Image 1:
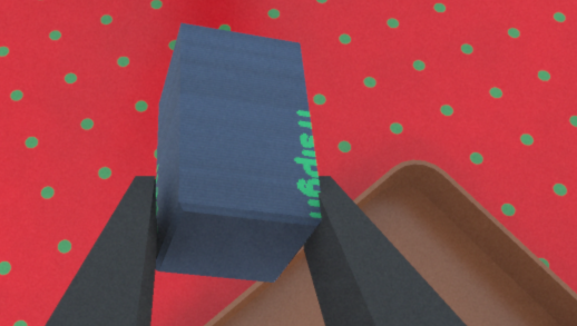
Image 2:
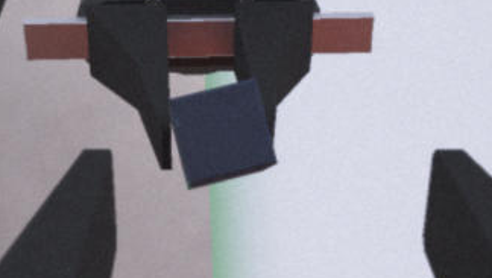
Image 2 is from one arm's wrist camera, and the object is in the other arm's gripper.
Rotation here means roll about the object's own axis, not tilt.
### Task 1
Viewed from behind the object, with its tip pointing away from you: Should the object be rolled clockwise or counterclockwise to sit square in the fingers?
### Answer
Counterclockwise
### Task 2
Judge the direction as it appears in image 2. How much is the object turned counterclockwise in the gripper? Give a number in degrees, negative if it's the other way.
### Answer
12
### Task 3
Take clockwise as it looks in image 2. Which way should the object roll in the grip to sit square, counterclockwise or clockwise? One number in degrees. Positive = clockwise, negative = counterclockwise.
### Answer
12
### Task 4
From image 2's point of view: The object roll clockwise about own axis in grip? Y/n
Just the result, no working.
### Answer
No
